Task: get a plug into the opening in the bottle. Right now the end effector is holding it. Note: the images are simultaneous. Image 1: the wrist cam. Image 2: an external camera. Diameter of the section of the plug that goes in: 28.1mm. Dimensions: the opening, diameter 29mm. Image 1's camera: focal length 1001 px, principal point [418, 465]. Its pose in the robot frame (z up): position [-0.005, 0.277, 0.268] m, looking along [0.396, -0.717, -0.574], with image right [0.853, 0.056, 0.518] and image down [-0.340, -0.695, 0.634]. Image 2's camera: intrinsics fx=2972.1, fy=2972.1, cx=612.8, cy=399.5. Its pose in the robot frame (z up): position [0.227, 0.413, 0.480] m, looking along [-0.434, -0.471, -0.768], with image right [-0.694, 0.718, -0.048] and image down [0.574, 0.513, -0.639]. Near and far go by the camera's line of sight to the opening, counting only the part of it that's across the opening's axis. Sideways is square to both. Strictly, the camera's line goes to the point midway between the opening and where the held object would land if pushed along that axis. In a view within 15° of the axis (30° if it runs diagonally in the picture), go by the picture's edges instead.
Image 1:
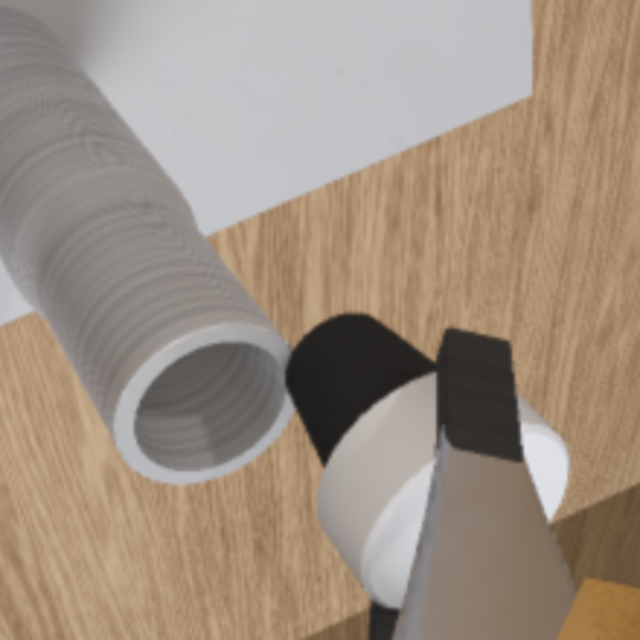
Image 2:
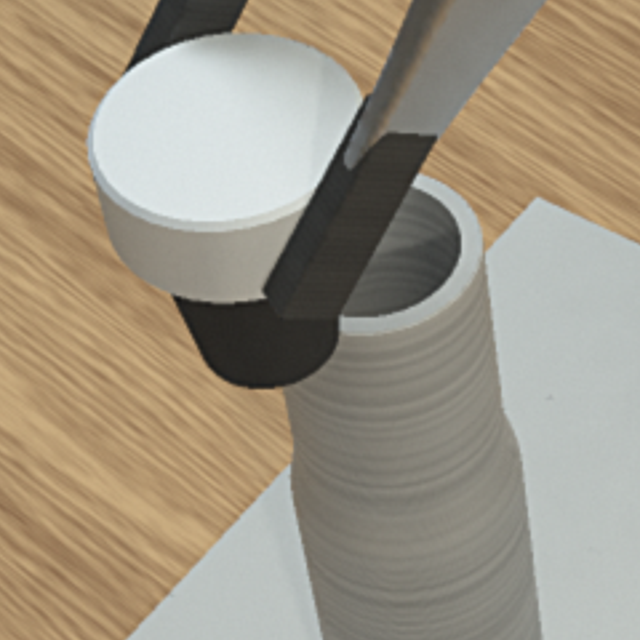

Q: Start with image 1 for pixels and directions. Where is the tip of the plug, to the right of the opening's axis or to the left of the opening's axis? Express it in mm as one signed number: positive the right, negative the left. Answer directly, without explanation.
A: 23.1
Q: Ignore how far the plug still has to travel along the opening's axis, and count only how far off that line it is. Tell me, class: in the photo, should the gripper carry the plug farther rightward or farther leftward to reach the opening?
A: It should carry it farther leftward.
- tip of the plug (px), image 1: [337, 361]
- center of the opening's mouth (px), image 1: [213, 409]
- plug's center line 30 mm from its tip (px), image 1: [422, 465]
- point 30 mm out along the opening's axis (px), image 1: [287, 521]
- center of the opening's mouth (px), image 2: [369, 248]
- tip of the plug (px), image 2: [269, 335]
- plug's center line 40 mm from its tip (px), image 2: [230, 150]
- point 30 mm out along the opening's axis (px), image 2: [347, 111]
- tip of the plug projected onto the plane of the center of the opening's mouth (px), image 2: [271, 345]
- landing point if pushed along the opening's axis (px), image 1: [331, 354]
